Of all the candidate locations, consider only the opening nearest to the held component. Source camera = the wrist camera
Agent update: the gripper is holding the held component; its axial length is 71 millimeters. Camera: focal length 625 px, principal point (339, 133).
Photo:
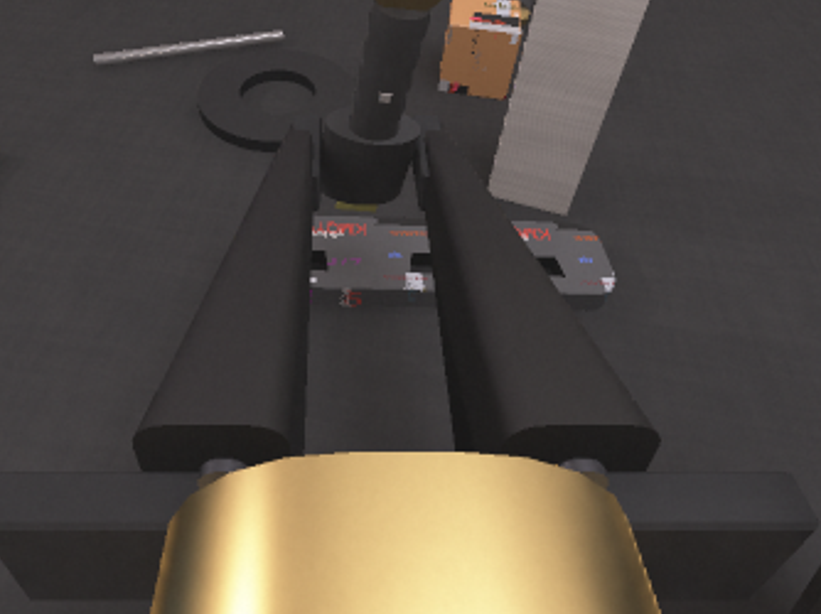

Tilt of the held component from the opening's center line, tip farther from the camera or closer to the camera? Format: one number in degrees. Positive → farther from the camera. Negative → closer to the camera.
9

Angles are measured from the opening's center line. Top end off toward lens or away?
toward

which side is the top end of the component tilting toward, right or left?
right

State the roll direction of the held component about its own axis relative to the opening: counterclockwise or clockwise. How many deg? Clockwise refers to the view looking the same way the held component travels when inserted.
0 degrees

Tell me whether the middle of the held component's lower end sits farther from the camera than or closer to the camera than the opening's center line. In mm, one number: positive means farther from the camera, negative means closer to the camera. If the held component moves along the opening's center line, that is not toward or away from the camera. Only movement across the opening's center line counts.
-1.9

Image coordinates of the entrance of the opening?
(310, 260)

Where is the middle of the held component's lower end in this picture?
(355, 199)

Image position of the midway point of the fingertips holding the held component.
(366, 132)

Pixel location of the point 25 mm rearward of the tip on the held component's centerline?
(372, 129)

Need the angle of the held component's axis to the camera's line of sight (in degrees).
36

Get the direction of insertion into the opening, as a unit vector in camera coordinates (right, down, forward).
[-0.04, 0.78, 0.63]

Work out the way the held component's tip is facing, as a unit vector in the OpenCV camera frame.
[-0.12, 0.66, 0.74]

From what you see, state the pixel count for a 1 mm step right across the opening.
3.8

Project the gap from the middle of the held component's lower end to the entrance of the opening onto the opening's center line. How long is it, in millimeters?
25.2 mm

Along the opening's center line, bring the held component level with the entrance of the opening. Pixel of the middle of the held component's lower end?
(350, 267)
